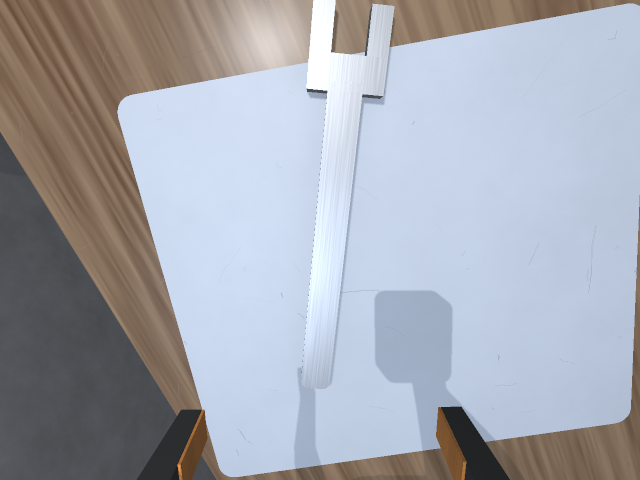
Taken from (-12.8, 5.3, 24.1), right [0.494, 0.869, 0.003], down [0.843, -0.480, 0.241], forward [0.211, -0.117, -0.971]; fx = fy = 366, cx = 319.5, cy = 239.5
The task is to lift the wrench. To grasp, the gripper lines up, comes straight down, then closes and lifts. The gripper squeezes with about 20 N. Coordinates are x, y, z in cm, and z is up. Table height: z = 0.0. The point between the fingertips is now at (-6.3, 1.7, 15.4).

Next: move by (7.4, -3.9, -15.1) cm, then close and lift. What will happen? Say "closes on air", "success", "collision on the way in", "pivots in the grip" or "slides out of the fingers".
pivots in the grip
